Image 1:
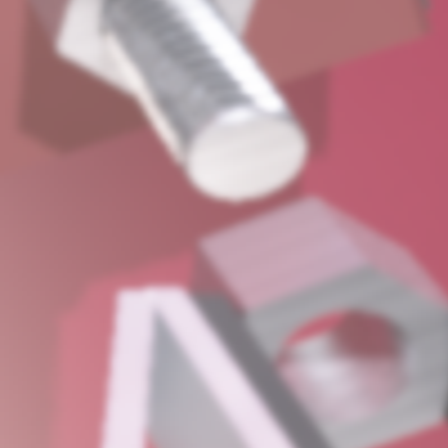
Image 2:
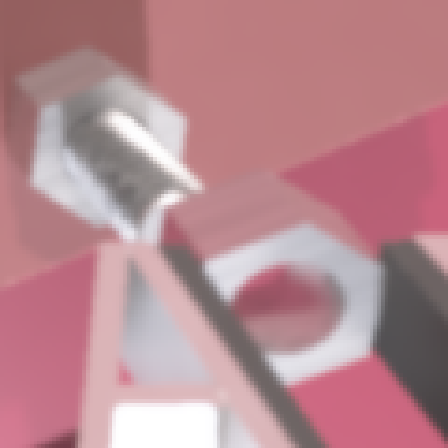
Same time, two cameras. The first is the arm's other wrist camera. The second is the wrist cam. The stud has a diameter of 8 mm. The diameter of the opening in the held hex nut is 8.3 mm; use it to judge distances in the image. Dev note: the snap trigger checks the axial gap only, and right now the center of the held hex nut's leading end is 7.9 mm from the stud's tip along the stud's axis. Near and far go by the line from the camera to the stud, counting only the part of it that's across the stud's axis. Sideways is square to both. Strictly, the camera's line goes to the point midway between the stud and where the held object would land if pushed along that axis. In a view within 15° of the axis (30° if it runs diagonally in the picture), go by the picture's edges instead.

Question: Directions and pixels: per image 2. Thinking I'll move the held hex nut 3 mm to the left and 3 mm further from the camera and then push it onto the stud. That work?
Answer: Not yet. Tilt the held hex nut's tail end 6° to the right and 6° nearer to the camera, pivoting on its leading end. Then make that move, and push it straight on.
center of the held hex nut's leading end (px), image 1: x=288, y=291
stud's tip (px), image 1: x=246, y=157
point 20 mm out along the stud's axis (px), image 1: x=404, y=408
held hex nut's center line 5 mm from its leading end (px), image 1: x=329, y=345
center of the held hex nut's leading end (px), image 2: x=240, y=246
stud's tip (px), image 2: x=185, y=237
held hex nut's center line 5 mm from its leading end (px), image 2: x=274, y=291
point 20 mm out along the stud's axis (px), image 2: x=325, y=392
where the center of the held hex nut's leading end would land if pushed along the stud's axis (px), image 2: x=190, y=194
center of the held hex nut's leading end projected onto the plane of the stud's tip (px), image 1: x=233, y=200
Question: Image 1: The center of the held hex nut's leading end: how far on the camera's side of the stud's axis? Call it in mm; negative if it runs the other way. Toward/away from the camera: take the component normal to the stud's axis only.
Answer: -3
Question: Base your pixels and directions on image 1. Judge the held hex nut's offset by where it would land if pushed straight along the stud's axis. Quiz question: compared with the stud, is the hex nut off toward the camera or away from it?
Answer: Away from it
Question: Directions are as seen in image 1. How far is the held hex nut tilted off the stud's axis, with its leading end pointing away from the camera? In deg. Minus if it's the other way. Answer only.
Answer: 7
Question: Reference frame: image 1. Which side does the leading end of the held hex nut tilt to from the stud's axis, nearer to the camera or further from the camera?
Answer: further
